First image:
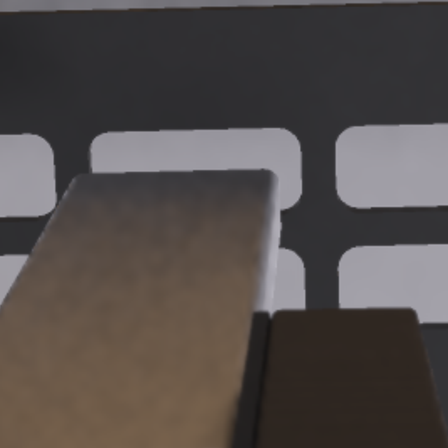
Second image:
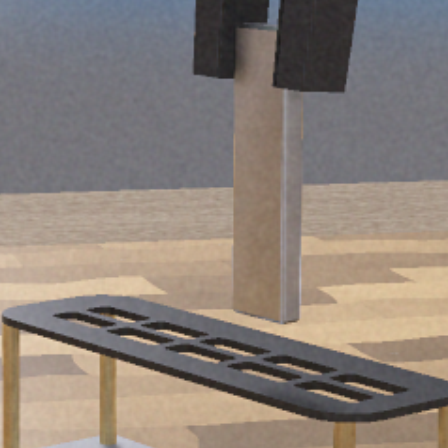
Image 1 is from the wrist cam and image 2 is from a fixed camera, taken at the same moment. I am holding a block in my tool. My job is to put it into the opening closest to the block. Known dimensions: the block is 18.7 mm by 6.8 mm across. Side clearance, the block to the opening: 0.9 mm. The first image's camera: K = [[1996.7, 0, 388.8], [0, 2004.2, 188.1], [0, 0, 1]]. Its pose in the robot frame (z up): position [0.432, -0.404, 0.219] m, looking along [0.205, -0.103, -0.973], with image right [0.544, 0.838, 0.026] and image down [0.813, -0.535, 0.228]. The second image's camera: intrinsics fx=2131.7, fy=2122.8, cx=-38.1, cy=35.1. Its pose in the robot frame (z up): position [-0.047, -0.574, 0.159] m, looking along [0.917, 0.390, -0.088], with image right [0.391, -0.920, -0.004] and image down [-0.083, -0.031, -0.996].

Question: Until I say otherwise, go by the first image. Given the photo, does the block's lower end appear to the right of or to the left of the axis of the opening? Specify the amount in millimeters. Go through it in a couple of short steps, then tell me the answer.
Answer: Tip at (176, 205), opening at (195, 173)
Gap along the axis ≈ 13.9 mm
Pushed straight in, it lands at (187, 171)
Its miss has a component of 7.6 px left
Scale that way ≈ 10.3 px/mm
Offset = 7.6 / 10.3 = 0.7 mm
Answer: left, 0.7 mm

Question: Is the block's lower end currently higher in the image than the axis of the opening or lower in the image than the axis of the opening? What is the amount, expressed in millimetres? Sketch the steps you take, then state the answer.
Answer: Tip at (176, 205), opening at (195, 173)
Gap along the axis ≈ 13.9 mm
Pushed straight in, it lands at (187, 171)
Its miss has a component of 2.3 px toward the top of the picture
Scale that way ≈ 10.06 px/mm
Offset = 2.3 / 10.06 = 0.2 mm
Answer: higher, 0.2 mm
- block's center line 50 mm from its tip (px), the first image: (117, 384)
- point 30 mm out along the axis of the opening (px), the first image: (170, 254)
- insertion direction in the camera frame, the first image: [-0.03, -0.23, 0.97]
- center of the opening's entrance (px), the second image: (264, 371)
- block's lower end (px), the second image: (266, 317)
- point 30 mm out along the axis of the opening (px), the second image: (265, 252)
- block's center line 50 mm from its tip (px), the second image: (268, 117)
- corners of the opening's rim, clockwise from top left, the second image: (223, 365), (248, 360), (306, 377), (280, 382)
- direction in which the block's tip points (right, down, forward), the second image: [0.00, 1.00, 0.09]
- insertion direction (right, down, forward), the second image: [0.00, 1.00, 0.09]
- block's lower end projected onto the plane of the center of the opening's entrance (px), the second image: (265, 372)
